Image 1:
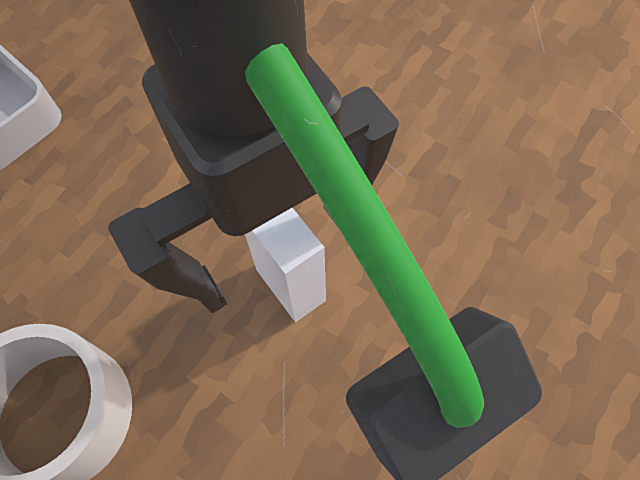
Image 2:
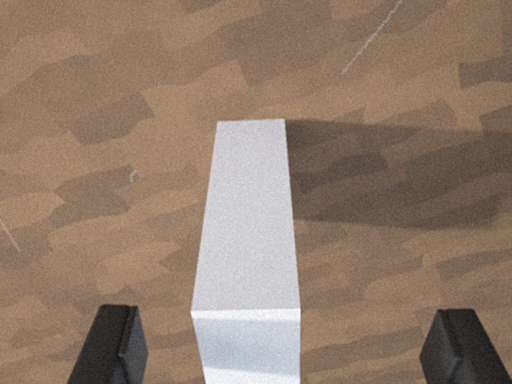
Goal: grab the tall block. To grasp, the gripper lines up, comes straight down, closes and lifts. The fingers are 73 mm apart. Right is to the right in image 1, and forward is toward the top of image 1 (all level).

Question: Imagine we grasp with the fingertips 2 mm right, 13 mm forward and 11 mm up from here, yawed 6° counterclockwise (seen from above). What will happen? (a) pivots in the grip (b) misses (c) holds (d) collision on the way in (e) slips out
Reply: b
